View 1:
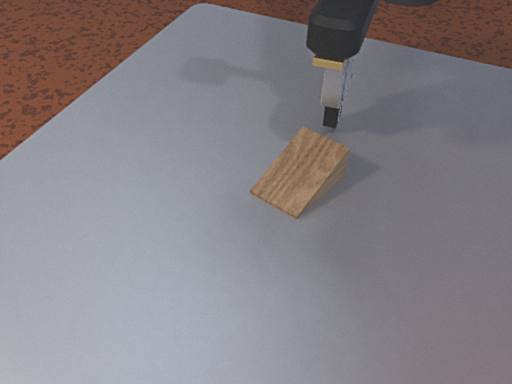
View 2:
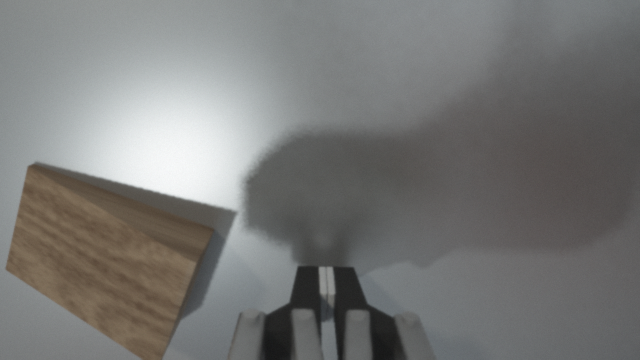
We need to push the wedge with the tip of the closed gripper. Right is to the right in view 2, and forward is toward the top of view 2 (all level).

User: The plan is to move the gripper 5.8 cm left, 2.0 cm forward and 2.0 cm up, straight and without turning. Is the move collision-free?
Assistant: No

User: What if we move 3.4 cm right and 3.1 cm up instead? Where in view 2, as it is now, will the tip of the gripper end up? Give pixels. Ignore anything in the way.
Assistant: [443, 335]
